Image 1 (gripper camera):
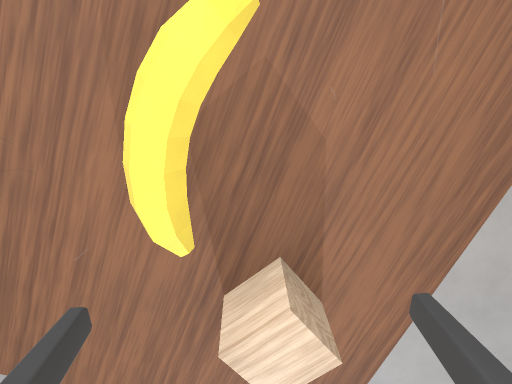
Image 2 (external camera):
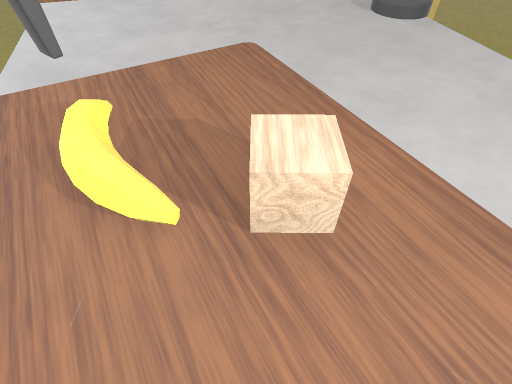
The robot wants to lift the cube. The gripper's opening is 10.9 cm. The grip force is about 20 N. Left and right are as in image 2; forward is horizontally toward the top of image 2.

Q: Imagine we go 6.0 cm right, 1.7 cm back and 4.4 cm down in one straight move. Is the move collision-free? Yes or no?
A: Yes
